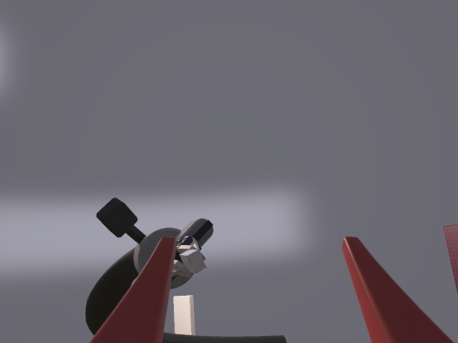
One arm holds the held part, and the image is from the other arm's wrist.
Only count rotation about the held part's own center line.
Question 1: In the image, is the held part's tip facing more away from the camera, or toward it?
Toward
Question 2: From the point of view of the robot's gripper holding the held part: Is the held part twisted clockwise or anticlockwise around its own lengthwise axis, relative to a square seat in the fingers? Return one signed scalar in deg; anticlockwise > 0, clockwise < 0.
19
